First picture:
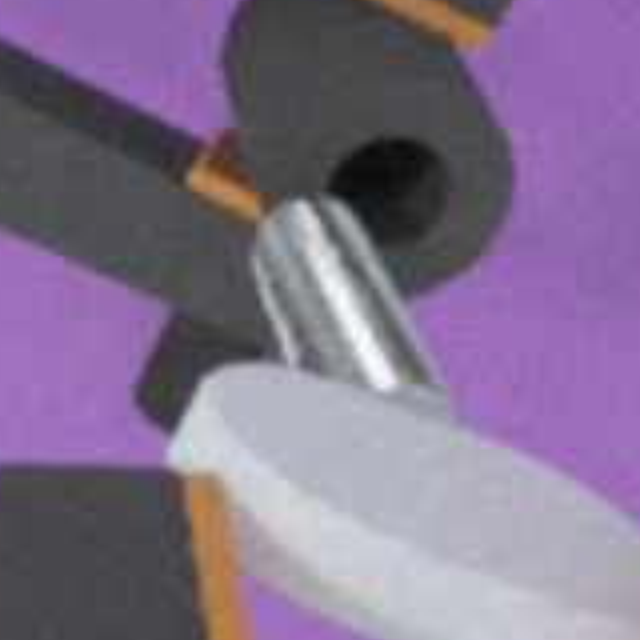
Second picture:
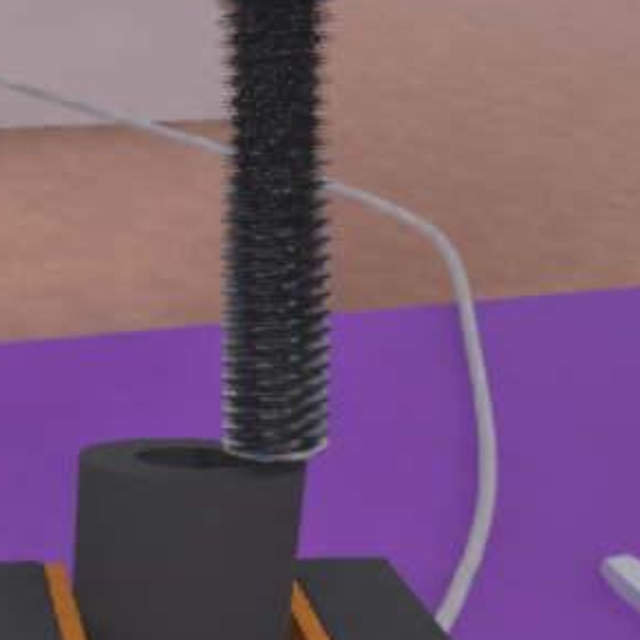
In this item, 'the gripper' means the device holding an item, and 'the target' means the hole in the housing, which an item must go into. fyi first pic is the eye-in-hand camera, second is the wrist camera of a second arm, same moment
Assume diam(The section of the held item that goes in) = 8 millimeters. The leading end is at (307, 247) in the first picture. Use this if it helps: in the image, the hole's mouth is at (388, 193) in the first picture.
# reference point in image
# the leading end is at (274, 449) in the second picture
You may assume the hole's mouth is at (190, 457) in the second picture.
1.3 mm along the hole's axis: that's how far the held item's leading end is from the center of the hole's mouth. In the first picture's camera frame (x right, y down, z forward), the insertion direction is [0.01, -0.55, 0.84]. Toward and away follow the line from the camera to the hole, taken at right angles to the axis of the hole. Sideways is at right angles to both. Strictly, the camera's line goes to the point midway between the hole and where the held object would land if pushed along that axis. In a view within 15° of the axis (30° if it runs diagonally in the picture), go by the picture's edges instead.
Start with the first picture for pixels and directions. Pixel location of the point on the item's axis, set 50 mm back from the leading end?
(463, 602)
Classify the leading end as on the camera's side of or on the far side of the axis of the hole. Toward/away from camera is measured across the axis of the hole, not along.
Far side
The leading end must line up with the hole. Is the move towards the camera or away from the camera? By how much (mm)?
Towards, 1.0 mm
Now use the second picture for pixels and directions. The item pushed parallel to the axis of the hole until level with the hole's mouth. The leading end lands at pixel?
(272, 466)
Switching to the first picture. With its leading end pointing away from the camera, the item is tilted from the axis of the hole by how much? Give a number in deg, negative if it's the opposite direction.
7
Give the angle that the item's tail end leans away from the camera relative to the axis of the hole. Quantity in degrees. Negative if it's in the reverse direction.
-7
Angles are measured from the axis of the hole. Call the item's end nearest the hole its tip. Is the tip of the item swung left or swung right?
It's swung left.
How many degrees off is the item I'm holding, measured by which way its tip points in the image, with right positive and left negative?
-2°
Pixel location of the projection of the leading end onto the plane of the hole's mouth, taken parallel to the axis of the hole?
(304, 238)
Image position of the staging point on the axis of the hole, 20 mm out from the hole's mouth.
(447, 337)
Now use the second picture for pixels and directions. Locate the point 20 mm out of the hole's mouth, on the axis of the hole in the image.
(210, 195)
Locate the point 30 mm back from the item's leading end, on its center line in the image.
(275, 20)
